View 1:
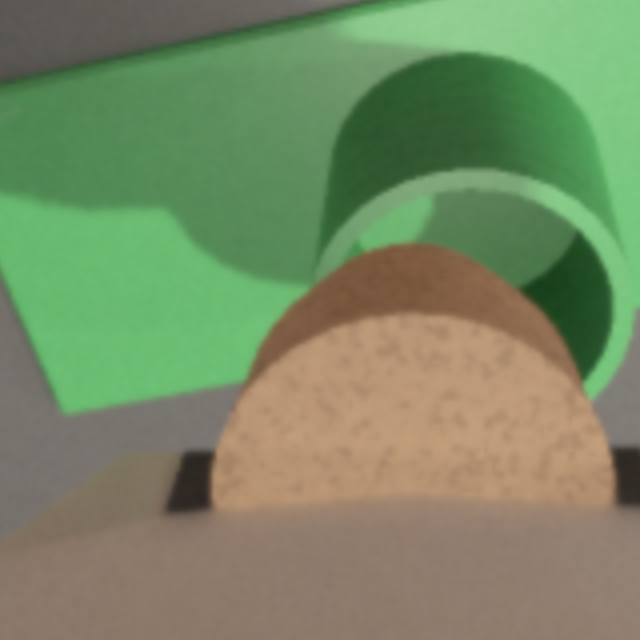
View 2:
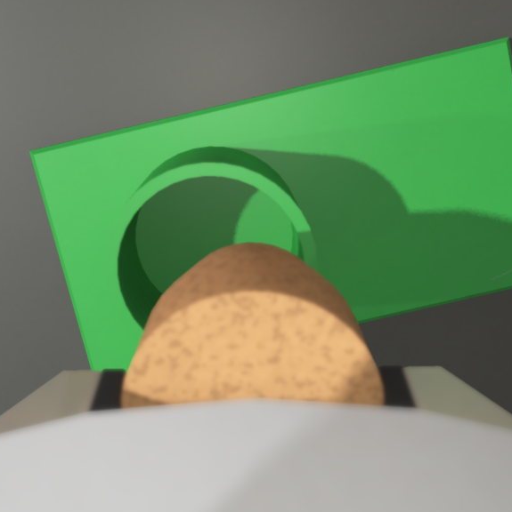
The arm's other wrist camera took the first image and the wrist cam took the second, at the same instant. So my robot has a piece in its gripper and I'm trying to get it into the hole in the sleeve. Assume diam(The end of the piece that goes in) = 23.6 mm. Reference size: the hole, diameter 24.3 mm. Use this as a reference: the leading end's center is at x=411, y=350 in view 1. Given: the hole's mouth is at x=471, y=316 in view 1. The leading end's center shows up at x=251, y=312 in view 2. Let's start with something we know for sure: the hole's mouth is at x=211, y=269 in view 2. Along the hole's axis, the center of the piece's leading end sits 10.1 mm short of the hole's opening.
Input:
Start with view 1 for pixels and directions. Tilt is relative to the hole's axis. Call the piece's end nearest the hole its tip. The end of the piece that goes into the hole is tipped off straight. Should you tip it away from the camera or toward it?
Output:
toward
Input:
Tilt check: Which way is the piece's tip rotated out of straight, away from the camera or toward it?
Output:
The tip is rotated 9° away from the camera.
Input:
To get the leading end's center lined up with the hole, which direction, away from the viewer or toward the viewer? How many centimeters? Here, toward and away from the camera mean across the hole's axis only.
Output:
away, 0.3 cm
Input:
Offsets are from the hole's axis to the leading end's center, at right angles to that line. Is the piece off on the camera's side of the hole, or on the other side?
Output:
the camera's side
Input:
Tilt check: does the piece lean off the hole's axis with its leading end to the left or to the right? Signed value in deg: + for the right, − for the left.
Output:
-1
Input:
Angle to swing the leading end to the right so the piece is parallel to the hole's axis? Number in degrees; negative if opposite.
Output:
1
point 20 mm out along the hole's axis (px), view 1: x=477, y=461
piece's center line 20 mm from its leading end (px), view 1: x=412, y=476
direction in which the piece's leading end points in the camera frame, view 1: [0.00, -0.36, 0.93]
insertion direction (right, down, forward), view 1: [0.02, -0.50, 0.86]
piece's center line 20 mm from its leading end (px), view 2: x=252, y=396
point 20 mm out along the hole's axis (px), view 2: x=207, y=308
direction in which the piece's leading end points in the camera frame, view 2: [0.00, -0.36, 0.93]
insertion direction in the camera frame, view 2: [-0.02, -0.20, 0.98]
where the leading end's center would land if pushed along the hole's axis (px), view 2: x=249, y=292
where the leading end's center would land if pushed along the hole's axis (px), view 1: x=412, y=284
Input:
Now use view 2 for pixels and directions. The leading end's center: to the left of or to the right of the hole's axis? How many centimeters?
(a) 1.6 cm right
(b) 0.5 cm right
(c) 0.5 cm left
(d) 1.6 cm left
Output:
b
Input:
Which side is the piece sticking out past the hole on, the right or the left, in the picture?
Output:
right
